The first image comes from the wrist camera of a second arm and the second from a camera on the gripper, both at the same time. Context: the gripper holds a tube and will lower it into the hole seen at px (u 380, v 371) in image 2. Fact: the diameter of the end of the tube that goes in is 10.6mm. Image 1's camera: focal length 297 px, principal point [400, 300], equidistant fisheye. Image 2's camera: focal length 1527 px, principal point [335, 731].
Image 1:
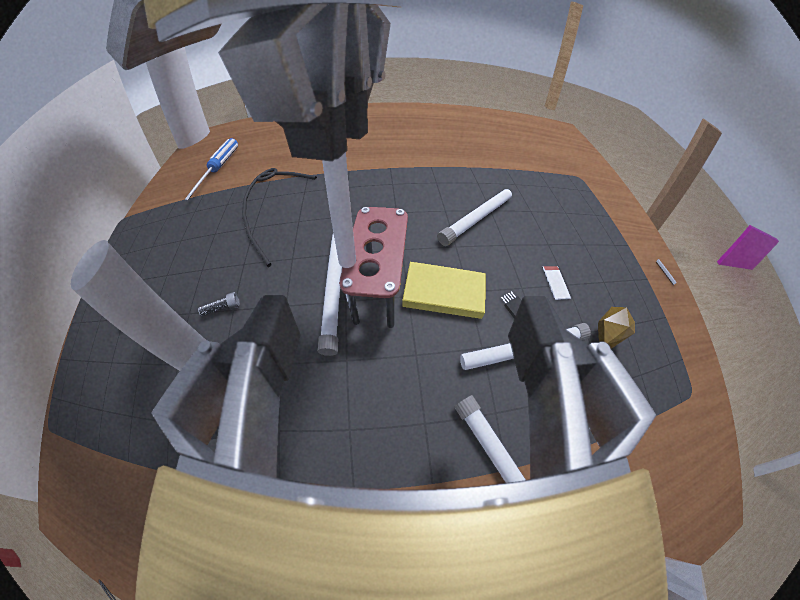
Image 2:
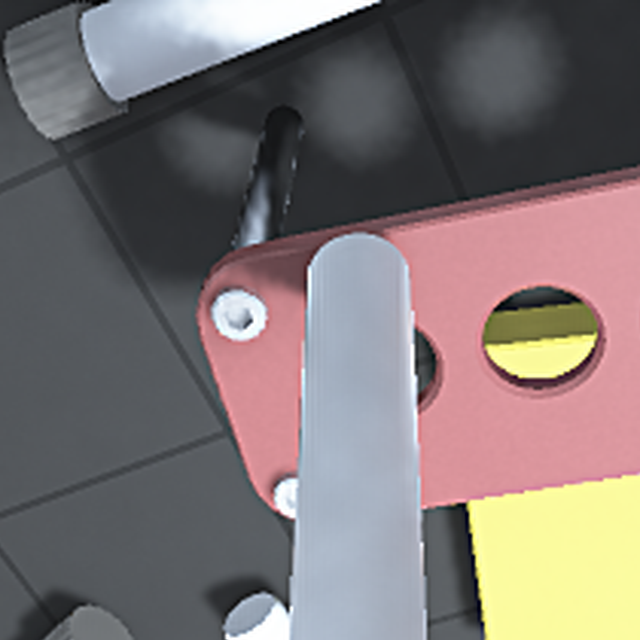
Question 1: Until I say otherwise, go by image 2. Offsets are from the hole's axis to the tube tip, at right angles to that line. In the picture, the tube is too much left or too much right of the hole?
Too much left
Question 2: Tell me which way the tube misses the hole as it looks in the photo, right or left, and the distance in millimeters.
Left, 3 millimeters
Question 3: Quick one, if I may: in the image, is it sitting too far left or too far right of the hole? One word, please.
left
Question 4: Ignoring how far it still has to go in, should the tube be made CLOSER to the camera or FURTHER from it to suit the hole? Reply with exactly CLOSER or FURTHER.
FURTHER
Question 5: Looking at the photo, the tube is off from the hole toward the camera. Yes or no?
Yes
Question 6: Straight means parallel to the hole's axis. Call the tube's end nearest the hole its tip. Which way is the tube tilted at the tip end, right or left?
Left
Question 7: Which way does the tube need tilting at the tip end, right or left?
Right
